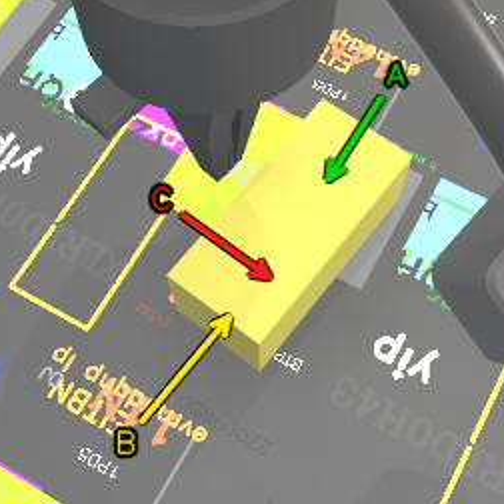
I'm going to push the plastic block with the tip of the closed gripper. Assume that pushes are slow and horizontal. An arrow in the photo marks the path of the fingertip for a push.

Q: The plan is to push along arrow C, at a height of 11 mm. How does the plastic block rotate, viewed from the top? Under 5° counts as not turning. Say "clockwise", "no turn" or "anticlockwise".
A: anticlockwise
